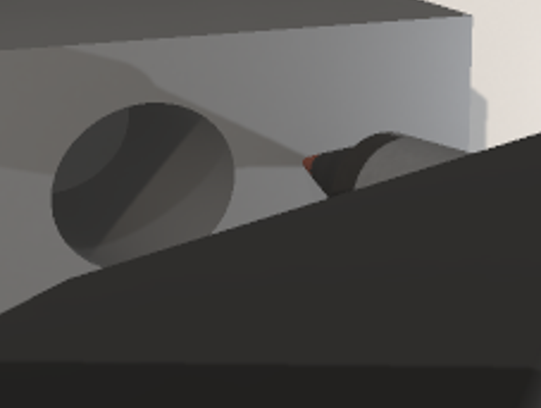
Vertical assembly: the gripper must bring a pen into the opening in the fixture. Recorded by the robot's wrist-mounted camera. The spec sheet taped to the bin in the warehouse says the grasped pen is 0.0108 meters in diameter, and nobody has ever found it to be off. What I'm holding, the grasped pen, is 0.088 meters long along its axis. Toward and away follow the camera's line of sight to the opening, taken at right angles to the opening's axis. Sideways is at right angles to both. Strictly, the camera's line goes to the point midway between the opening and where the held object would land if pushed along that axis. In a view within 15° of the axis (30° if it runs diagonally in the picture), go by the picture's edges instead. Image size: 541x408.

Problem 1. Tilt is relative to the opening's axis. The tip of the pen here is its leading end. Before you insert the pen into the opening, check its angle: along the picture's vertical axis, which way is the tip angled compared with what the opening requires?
Down
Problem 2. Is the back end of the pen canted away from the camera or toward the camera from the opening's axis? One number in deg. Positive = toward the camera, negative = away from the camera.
-0.9
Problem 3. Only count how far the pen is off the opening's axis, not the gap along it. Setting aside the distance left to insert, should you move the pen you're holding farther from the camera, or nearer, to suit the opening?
Nearer
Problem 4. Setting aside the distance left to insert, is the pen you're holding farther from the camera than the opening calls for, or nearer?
Farther
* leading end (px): x=307, y=162
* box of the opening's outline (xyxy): [51, 102, 234, 271]
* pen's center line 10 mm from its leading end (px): x=362, y=180
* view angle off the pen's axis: 32.6 degrees
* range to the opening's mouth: 13.2 cm
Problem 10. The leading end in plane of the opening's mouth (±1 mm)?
yes
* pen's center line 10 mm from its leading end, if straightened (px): x=356, y=187
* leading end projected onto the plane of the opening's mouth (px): x=306, y=161
